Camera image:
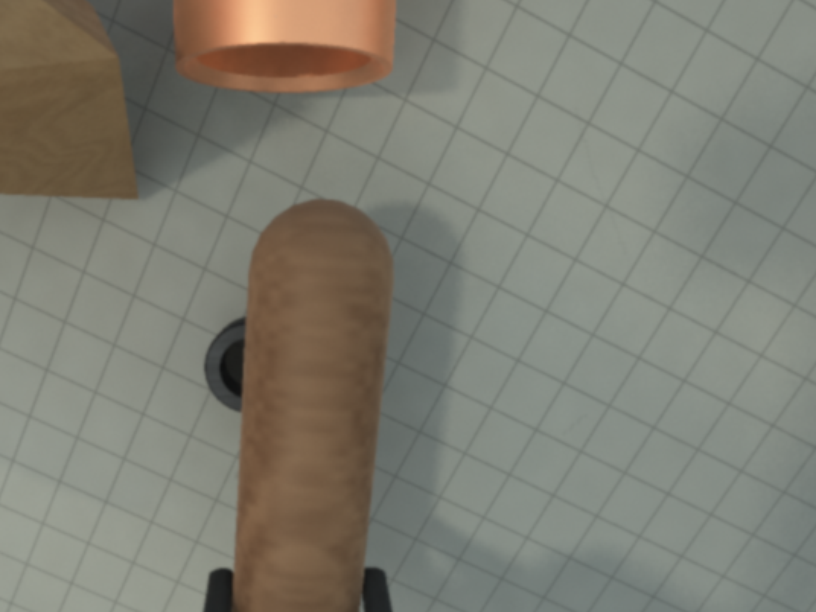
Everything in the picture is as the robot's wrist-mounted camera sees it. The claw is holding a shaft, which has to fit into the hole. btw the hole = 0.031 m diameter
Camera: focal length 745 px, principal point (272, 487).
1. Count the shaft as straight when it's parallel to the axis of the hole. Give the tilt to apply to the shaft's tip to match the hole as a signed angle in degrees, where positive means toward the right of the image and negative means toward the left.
-3.1°
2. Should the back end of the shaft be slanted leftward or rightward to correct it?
It should be slanted rightward.
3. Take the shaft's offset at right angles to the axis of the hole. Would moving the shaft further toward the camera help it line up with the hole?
No
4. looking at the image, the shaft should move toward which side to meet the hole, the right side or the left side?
the left side
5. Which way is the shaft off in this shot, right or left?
It's off to the right.
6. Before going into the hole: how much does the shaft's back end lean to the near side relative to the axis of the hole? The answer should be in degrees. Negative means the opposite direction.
0.9
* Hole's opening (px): (283, 71)
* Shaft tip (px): (326, 200)
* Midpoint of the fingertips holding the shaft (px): (297, 575)
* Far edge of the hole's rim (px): (285, 89)
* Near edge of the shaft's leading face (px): (327, 199)
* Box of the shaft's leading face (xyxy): [312, 198, 341, 202]
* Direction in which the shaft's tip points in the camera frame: [0.06, -0.96, -0.29]
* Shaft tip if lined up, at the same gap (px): (282, 202)
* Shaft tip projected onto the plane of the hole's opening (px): (330, 62)
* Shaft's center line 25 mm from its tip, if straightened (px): (323, 343)
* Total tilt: 3.2°
